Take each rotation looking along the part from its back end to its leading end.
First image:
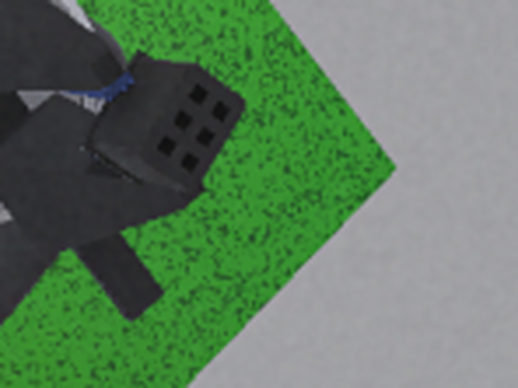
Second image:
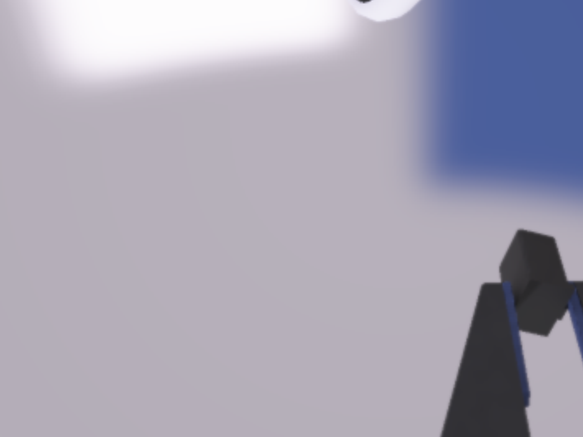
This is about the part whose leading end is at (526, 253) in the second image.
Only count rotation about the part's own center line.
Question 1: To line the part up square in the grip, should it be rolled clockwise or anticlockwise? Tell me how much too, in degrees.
Anticlockwise, 19.3°
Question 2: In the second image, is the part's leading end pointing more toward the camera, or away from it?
Away
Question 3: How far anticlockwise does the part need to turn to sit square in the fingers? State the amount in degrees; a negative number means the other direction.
19.3
